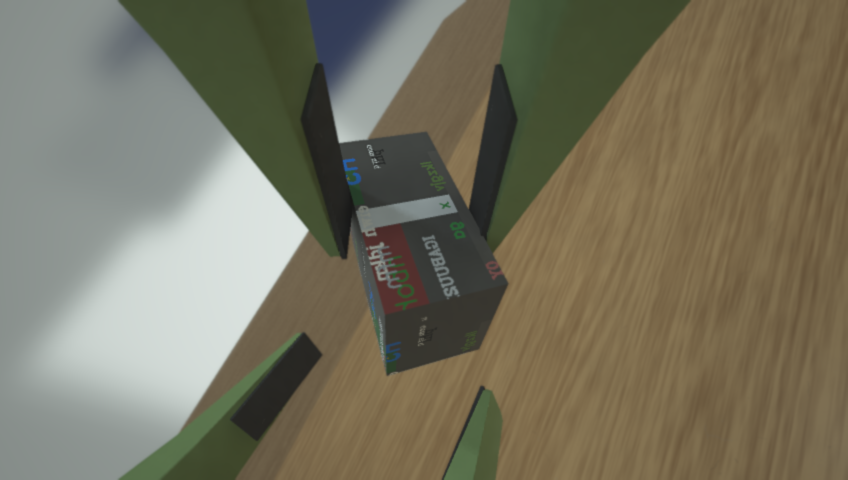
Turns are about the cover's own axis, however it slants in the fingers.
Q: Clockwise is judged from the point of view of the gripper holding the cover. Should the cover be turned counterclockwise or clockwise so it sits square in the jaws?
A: Clockwise

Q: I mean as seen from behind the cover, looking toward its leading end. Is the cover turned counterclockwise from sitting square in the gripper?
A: Yes

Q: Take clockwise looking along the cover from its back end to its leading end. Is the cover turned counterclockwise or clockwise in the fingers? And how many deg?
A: Counterclockwise, 16 degrees

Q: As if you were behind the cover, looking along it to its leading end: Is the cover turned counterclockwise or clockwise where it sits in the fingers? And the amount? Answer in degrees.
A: Counterclockwise, 16 degrees
